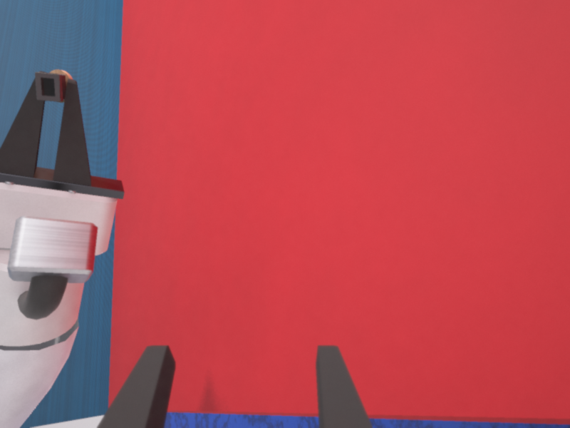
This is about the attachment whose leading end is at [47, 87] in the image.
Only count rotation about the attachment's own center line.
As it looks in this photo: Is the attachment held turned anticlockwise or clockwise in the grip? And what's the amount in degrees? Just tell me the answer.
10° anticlockwise
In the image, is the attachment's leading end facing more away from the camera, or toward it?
Toward
